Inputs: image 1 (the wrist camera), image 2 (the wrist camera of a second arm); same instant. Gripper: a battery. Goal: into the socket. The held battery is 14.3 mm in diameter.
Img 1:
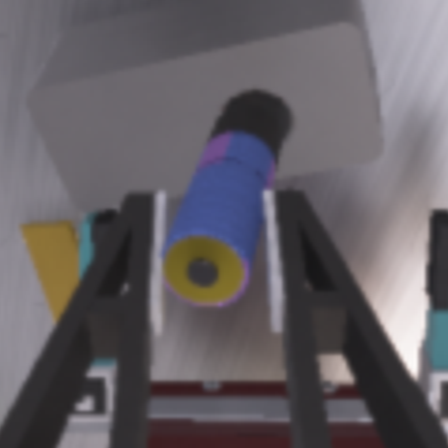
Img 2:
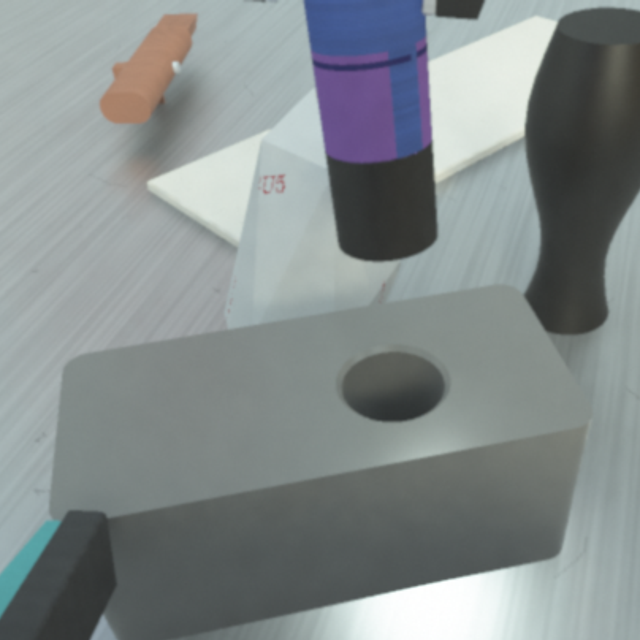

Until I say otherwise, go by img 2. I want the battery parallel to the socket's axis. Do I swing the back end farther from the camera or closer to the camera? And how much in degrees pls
closer, 7°
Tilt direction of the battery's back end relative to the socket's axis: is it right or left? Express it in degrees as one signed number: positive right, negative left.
-4
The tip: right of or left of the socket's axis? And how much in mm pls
left, 0.1 mm
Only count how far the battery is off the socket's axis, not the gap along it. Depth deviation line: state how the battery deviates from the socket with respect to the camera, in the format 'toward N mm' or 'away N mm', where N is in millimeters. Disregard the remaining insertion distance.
away 8.7 mm
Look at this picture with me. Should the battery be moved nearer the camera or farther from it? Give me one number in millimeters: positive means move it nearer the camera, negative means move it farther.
+8.7 mm
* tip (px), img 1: [248, 135]
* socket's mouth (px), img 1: [256, 122]
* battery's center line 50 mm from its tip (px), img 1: [203, 270]
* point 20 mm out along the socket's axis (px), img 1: [250, 172]
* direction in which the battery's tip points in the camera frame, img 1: [0.17, -0.51, 0.84]
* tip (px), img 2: [388, 240]
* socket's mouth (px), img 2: [392, 381]
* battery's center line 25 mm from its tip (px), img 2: [369, 53]
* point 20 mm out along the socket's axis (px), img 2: [389, 271]
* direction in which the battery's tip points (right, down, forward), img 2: [0.11, 0.79, 0.60]
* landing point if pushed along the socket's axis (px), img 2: [391, 344]
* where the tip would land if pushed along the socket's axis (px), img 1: [254, 88]
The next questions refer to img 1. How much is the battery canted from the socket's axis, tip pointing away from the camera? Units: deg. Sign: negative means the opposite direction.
6
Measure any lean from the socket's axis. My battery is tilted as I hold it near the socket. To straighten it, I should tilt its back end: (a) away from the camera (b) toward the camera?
a
